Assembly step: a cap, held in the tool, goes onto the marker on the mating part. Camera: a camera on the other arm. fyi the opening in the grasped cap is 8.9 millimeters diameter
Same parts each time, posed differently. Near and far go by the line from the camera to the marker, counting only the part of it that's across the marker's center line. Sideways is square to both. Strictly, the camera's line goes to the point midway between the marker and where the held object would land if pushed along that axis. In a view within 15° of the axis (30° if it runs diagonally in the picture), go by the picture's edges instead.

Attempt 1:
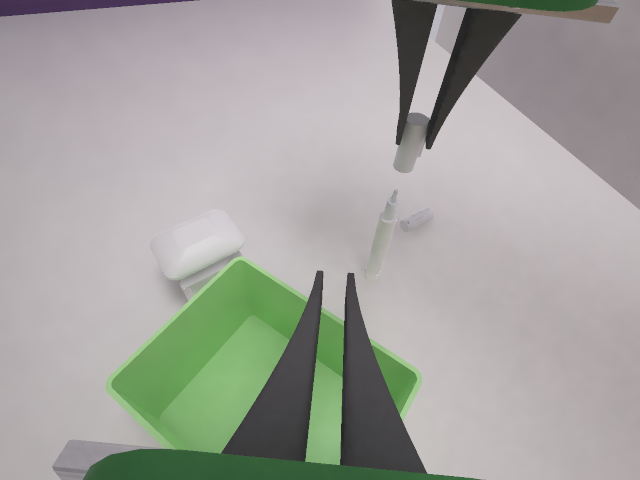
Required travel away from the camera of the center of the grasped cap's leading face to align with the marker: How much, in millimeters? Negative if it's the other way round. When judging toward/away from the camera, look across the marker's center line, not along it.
0.0
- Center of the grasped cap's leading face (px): (403, 166)
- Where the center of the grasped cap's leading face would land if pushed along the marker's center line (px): (396, 190)

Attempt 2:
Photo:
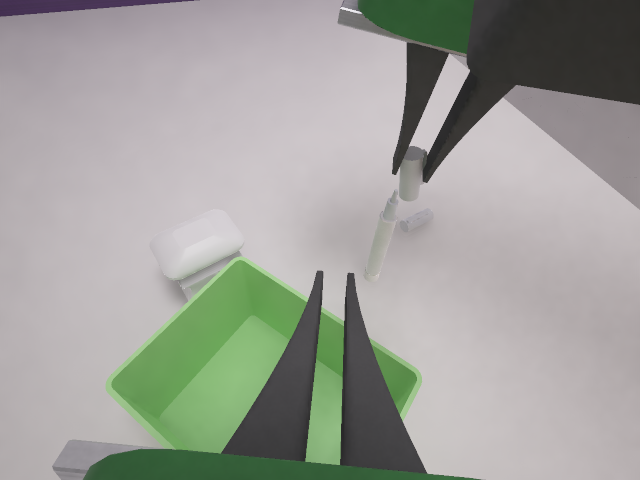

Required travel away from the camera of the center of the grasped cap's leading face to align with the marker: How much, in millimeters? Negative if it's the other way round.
5.1
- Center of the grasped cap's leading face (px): (408, 194)
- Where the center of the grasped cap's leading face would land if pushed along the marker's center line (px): (407, 199)

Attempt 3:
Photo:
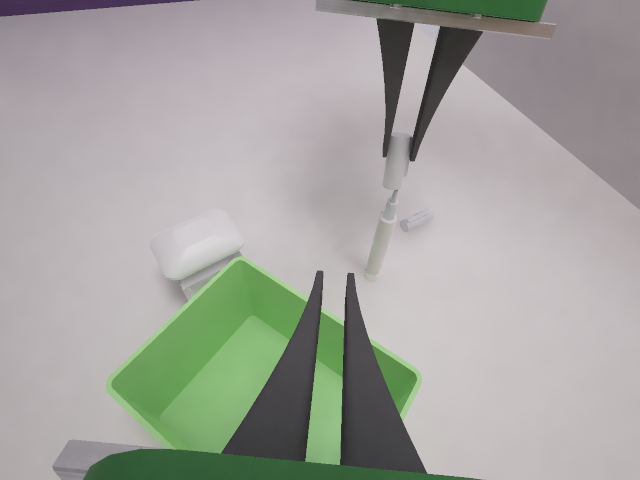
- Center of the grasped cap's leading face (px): (391, 186)
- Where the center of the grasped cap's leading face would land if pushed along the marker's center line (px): (390, 189)

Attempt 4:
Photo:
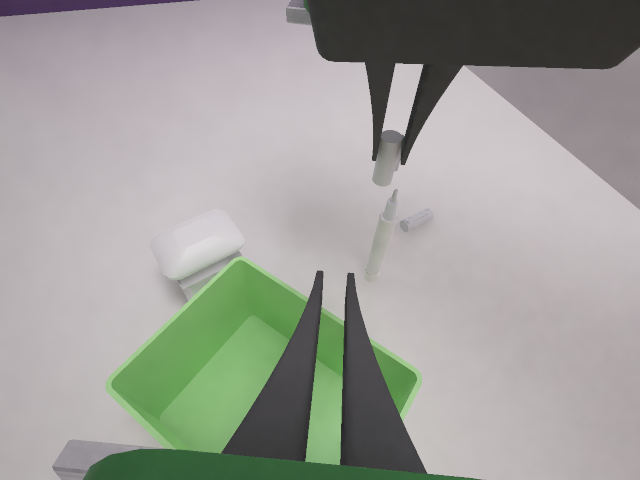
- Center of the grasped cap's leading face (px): (381, 180)
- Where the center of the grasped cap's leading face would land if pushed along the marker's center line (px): (379, 188)

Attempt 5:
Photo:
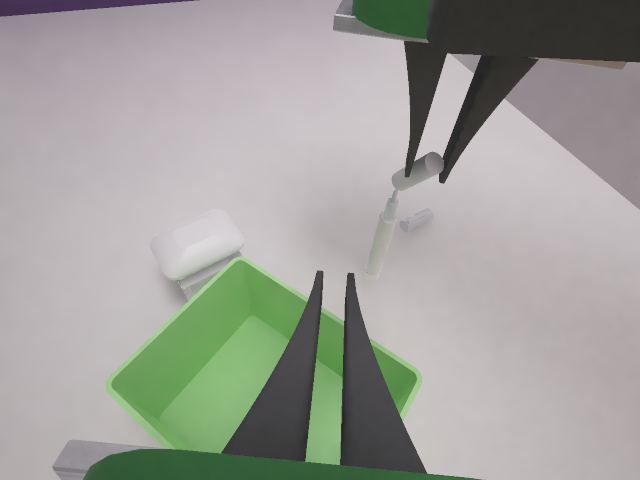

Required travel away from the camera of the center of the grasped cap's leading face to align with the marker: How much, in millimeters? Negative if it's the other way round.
3.7
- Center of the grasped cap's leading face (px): (399, 181)
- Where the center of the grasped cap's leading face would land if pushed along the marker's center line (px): (396, 194)

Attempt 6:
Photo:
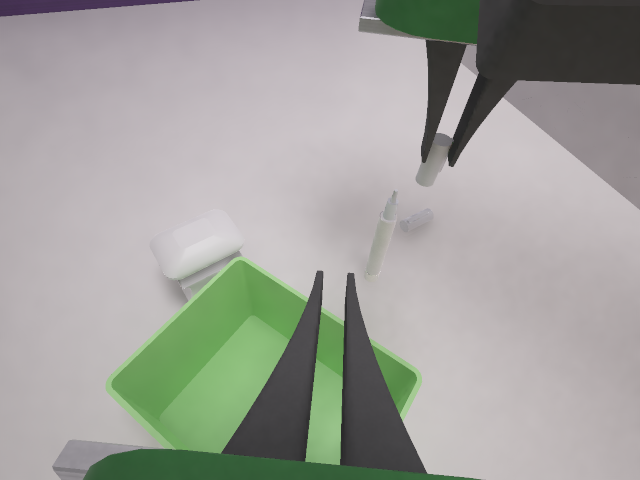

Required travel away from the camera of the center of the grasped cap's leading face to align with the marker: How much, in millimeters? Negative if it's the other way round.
-13.0
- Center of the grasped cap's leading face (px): (424, 180)
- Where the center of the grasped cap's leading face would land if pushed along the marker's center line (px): (423, 183)

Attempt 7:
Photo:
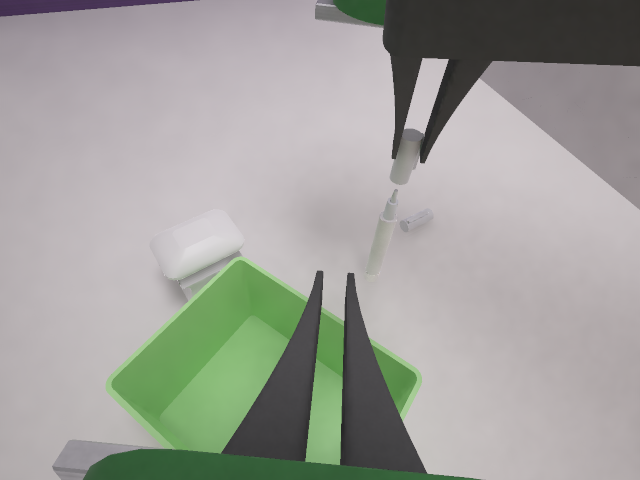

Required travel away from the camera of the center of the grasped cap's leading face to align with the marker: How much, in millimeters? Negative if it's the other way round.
-2.4
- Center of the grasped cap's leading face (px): (399, 178)
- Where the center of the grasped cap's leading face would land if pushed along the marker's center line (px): (396, 187)

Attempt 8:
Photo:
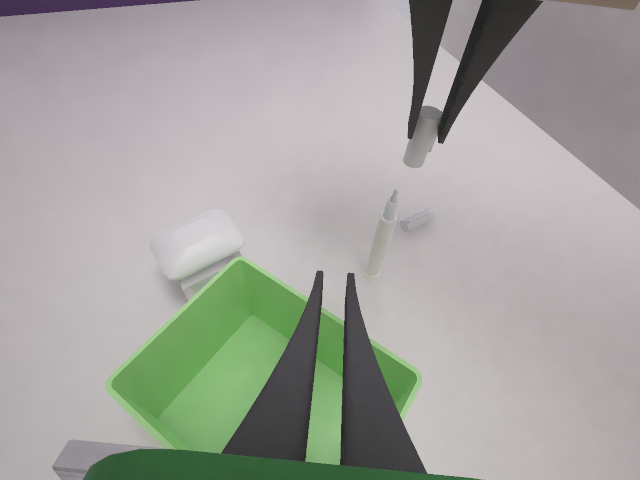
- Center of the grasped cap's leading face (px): (413, 161)
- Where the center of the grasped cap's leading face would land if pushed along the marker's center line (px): (403, 191)
